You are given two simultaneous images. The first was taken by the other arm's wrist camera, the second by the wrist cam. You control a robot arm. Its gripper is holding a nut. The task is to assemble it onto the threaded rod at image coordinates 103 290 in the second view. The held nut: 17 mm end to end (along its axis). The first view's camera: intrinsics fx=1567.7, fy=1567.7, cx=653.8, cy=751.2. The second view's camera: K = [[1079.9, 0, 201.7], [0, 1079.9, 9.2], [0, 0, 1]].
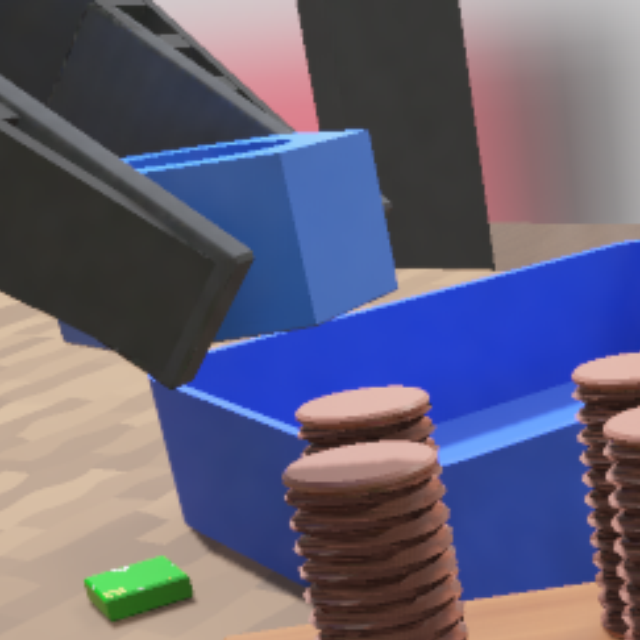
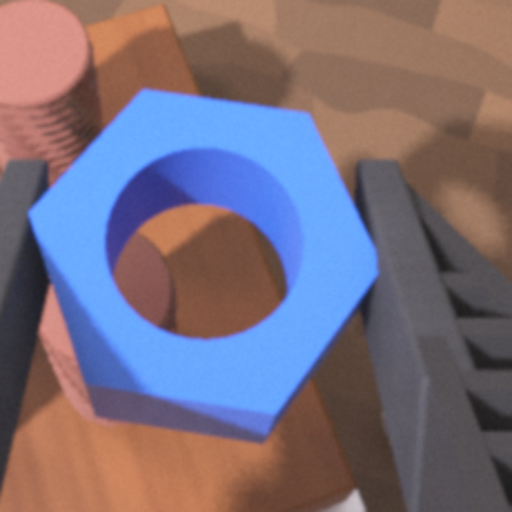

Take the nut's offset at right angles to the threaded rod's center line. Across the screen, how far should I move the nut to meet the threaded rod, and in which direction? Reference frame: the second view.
12 mm to the left
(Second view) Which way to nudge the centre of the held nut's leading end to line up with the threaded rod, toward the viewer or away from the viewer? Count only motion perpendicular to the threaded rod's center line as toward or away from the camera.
away
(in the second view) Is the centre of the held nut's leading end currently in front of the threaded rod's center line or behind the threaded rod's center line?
in front
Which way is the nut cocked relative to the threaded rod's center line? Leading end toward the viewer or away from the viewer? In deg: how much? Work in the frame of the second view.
1° away
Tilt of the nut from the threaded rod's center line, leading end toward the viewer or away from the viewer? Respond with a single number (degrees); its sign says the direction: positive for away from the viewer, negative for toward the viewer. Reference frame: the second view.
+1
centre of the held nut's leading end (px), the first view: (233, 316)
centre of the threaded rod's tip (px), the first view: (359, 460)
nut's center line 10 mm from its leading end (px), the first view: (211, 223)
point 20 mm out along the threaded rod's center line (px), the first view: (329, 294)
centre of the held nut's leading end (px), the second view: (200, 287)
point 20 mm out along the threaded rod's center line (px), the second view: (92, 237)
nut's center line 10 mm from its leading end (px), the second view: (202, 260)
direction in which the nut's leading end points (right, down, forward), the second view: [-0.03, 0.52, 0.86]
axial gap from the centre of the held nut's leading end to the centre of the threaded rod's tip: 20 mm
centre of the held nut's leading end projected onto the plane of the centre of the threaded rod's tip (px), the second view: (198, 336)
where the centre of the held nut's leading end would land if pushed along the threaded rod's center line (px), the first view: (270, 494)
